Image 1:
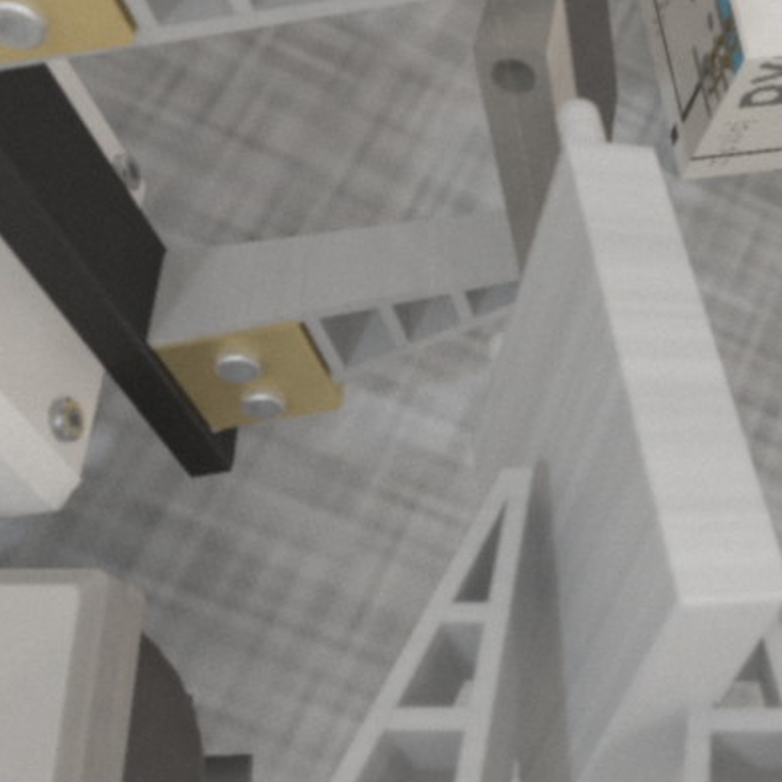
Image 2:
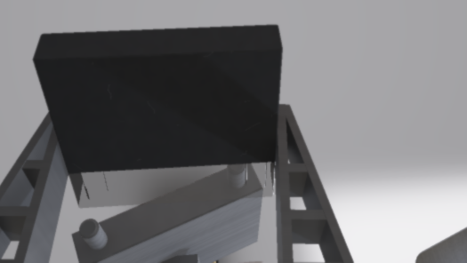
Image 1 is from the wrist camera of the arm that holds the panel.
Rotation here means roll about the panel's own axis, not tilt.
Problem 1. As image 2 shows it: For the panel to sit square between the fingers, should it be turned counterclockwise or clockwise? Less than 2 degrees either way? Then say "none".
Clockwise
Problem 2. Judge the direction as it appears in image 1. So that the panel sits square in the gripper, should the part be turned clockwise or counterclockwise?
Counterclockwise
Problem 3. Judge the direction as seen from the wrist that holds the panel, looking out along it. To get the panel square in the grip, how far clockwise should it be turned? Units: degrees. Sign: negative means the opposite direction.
-20
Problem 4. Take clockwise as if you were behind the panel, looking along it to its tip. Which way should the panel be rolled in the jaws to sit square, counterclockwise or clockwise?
Counterclockwise
